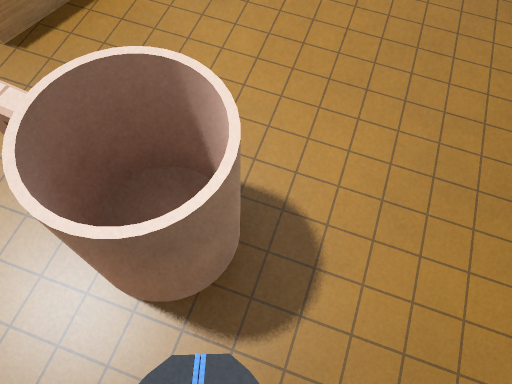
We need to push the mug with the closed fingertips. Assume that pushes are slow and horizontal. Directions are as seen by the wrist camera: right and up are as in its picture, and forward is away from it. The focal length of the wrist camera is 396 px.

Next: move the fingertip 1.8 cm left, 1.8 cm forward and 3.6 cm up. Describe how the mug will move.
It slides along with almost no turn.

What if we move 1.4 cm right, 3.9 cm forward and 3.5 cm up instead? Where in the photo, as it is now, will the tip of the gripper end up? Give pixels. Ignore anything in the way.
(251, 229)

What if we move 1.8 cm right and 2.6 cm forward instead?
(263, 331)

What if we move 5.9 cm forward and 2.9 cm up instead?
(220, 239)

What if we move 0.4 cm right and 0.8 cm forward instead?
(217, 351)
